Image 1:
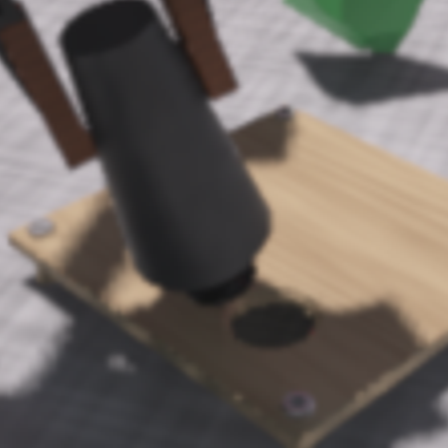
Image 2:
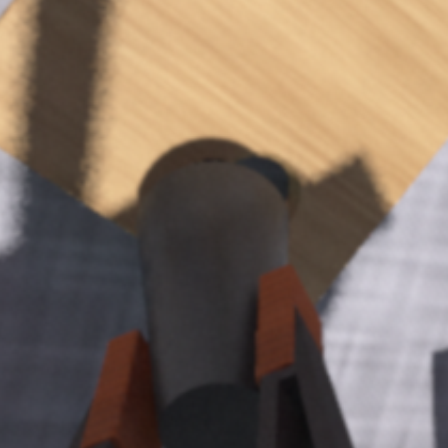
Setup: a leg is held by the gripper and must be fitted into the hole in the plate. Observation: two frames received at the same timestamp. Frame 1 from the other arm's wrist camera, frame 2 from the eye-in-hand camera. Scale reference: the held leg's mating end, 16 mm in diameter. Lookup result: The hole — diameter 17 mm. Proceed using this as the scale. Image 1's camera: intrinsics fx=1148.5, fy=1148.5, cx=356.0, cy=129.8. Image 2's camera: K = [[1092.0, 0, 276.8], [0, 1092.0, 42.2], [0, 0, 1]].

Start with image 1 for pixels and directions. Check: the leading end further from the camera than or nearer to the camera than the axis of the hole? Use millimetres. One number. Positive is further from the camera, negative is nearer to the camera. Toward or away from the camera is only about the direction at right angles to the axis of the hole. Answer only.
6.3
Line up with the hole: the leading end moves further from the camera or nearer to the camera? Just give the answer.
nearer
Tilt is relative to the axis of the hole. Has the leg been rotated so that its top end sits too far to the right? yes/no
no
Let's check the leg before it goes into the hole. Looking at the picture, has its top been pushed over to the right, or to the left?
Left
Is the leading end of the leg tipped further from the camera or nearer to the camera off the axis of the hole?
further
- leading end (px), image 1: (222, 279)
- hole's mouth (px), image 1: (272, 316)
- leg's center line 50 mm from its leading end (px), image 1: (135, 86)
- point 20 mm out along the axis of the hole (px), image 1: (270, 233)
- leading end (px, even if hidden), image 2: (211, 191)
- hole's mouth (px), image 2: (255, 197)
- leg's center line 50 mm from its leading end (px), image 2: (216, 364)
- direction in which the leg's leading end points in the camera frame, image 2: [-0.07, -0.42, 0.90]
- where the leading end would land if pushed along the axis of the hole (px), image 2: (205, 181)
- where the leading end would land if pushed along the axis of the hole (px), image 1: (223, 299)
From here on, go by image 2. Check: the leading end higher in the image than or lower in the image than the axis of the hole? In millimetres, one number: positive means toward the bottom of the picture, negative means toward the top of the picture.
-4.8
